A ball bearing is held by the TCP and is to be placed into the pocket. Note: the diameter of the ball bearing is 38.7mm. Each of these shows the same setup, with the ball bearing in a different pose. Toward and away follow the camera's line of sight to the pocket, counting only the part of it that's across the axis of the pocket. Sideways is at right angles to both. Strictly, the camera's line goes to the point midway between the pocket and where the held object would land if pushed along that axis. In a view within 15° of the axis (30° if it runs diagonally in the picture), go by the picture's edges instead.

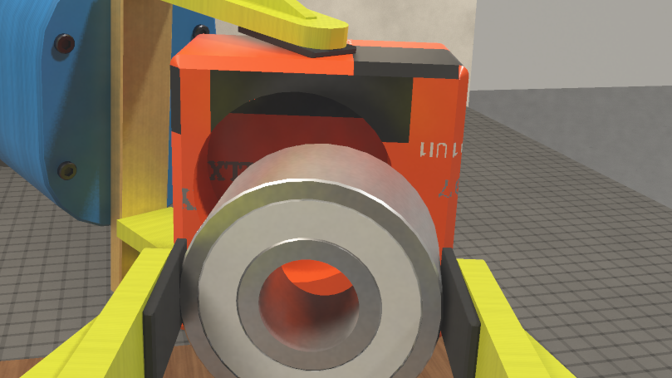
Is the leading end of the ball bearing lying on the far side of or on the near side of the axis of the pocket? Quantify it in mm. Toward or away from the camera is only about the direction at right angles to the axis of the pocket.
far side, 2.4 mm

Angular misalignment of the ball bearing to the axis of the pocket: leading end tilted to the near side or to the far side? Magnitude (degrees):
far side, 0.3°

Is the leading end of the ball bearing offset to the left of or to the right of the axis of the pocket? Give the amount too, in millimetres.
right, 5.9 mm

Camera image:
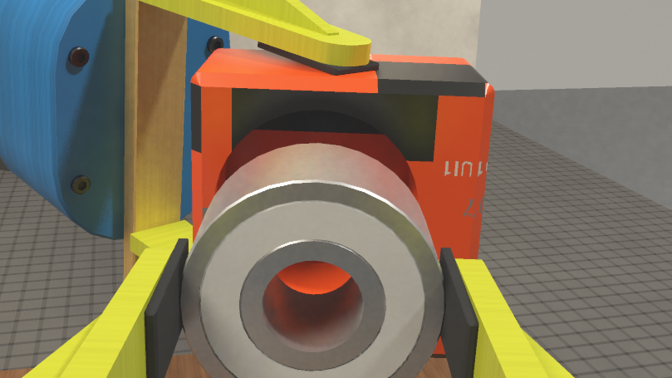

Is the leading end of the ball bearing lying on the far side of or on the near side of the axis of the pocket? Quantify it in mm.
0.0 mm

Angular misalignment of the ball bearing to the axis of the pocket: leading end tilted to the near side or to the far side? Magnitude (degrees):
0.0°

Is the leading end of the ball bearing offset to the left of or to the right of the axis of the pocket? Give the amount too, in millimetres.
0.0 mm

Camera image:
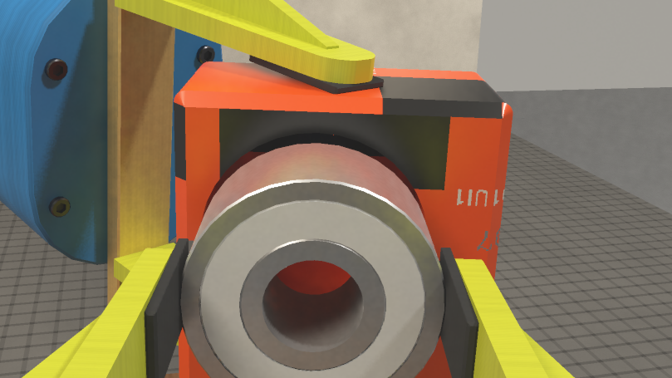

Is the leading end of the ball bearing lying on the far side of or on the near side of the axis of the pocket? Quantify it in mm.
near side, 0.1 mm

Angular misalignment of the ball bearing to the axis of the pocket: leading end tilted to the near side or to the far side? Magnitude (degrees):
far side, 0.2°

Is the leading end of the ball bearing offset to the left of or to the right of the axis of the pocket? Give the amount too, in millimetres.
right, 0.1 mm

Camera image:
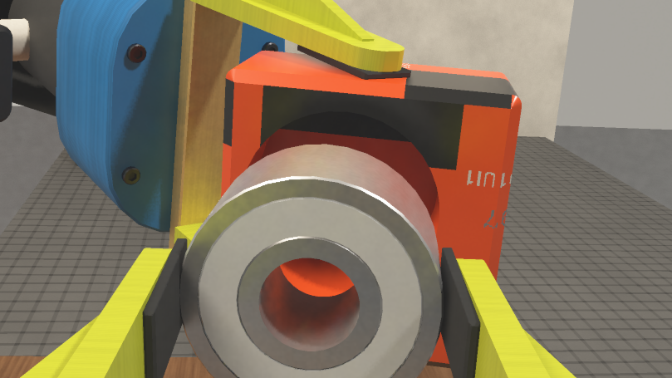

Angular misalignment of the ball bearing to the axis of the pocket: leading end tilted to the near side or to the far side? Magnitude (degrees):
far side, 0.6°

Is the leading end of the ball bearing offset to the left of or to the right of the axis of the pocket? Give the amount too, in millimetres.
left, 0.1 mm

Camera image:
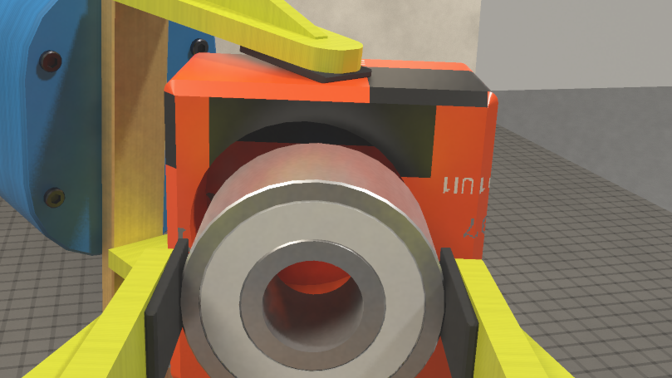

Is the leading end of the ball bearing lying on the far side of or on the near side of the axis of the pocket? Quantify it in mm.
far side, 1.1 mm

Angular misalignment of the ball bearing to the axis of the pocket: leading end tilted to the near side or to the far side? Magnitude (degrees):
0.0°

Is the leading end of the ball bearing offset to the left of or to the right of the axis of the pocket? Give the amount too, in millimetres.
right, 2.3 mm

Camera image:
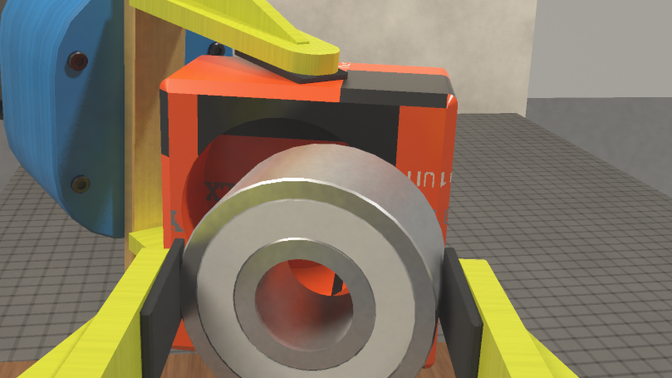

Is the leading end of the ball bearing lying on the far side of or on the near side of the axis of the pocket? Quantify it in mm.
near side, 4.9 mm

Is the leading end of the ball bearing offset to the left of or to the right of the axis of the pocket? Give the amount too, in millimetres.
right, 10.5 mm

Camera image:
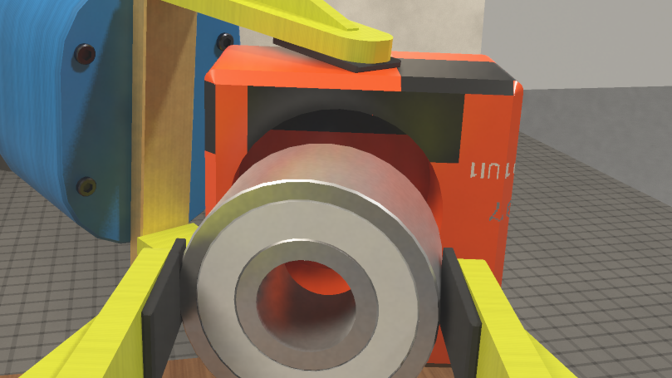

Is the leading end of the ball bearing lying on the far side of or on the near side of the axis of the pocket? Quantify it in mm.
far side, 1.8 mm

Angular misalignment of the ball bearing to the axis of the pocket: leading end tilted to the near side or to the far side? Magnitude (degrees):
far side, 0.3°

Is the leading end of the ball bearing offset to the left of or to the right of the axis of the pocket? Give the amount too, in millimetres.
left, 1.8 mm

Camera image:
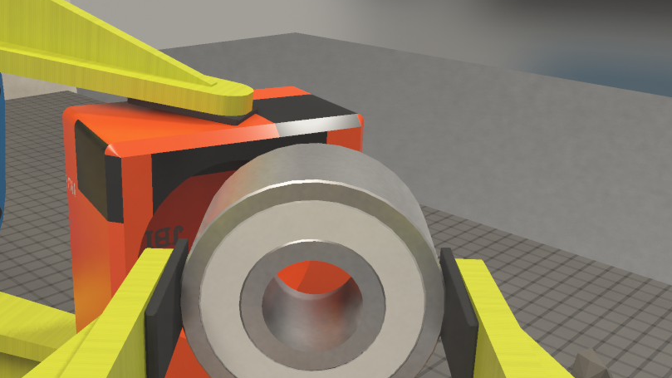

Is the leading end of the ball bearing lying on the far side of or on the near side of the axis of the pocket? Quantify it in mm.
near side, 8.5 mm

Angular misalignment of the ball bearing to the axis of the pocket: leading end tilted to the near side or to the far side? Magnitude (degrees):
far side, 25.2°

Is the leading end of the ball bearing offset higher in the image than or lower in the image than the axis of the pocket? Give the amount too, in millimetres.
higher, 9.2 mm
